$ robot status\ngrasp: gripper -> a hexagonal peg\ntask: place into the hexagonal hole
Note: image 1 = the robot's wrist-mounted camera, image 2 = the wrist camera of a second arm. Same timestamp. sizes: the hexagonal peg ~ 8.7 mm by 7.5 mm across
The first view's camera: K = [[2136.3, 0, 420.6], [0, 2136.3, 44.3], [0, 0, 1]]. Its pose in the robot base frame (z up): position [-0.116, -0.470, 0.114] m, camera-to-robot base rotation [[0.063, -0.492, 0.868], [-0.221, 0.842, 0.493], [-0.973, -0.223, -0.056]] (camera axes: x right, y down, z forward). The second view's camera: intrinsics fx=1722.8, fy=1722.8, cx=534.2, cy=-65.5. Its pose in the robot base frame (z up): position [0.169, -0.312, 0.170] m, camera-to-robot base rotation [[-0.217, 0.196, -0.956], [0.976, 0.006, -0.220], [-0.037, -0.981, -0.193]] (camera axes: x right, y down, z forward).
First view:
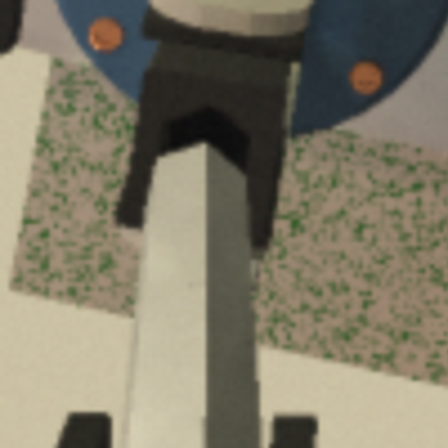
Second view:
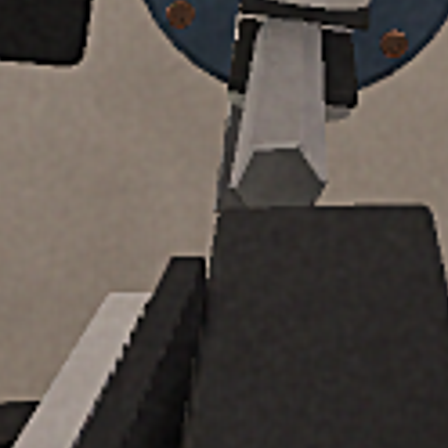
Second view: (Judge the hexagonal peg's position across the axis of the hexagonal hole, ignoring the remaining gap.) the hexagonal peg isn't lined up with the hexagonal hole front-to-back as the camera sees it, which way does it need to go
forward, toward the camera
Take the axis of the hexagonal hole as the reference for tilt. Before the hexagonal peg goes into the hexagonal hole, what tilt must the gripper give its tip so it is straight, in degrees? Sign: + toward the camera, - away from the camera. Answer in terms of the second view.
-4°
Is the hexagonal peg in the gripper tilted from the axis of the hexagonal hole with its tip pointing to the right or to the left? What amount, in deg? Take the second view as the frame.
0 deg
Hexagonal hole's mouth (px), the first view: [204, 155]
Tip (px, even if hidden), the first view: [196, 190]
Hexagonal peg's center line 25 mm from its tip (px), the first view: [193, 279]
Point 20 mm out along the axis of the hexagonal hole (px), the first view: [189, 208]
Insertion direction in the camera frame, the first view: [-0.04, -0.18, 0.98]
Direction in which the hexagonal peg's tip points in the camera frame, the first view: [-0.10, -0.19, 0.98]
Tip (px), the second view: [278, 185]
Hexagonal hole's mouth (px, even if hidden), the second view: [325, 298]
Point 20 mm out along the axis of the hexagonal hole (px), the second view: [323, 209]
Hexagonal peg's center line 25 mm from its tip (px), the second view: [282, 124]
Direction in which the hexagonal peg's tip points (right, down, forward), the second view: [0.13, 0.11, -0.99]
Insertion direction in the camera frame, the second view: [0.13, 0.17, -0.98]
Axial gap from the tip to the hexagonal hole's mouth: 29 mm
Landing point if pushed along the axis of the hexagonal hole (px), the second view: [271, 307]
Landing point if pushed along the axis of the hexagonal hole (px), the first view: [216, 117]
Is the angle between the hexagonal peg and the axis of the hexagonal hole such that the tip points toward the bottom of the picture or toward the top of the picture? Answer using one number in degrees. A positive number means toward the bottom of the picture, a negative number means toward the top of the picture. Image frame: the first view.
-1
